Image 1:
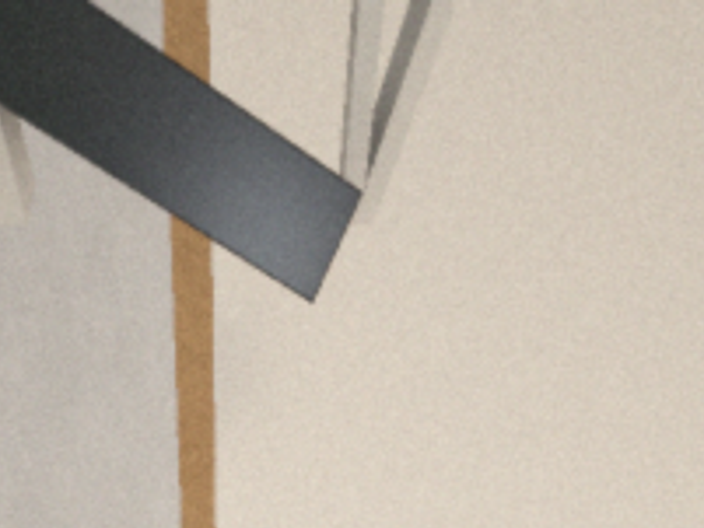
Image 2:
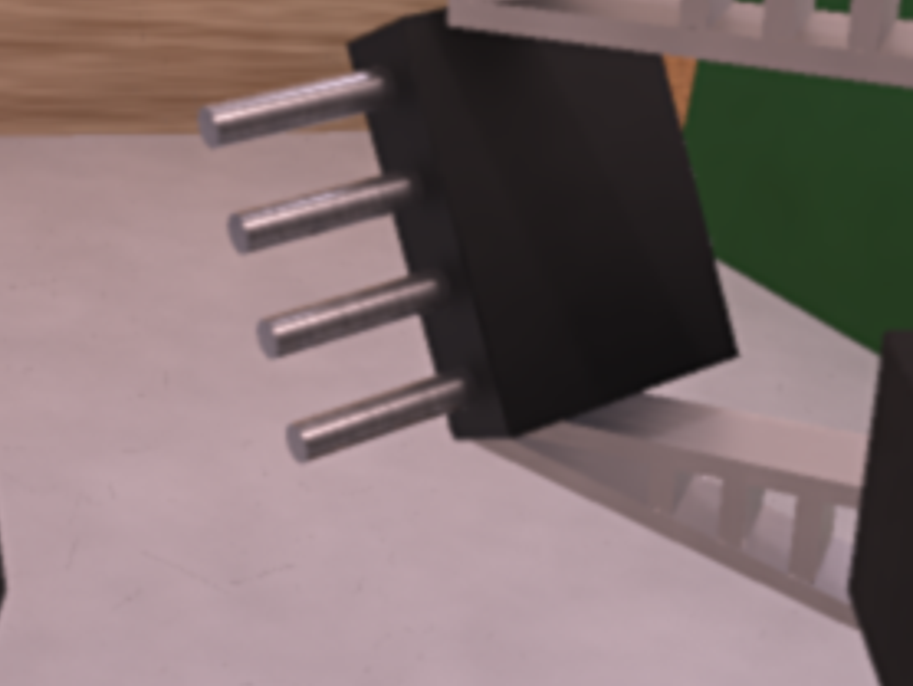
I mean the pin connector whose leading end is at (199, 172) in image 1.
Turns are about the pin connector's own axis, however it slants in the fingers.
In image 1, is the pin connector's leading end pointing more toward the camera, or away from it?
away
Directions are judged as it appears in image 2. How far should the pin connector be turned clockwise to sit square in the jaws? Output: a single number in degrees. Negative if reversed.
27
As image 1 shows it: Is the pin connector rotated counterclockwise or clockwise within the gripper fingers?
clockwise
